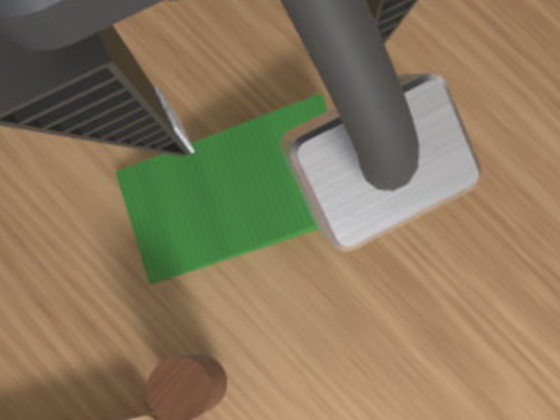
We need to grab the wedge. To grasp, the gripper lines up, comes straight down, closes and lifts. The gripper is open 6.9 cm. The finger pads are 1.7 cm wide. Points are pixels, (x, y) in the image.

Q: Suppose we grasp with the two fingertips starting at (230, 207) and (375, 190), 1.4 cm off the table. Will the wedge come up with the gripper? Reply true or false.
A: false
